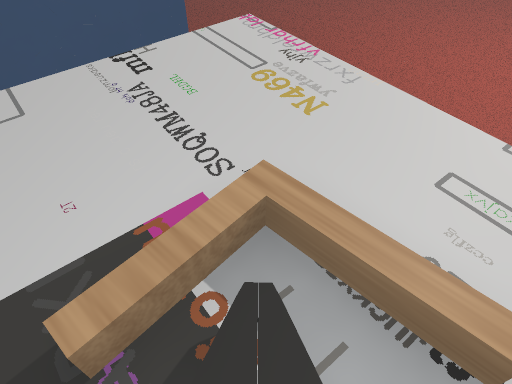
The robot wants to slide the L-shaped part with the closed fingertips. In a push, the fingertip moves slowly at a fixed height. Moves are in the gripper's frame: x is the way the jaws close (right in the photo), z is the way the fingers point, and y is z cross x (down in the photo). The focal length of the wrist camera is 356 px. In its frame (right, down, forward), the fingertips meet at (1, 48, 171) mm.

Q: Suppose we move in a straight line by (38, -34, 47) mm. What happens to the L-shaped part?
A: It slides along with almost no turn.
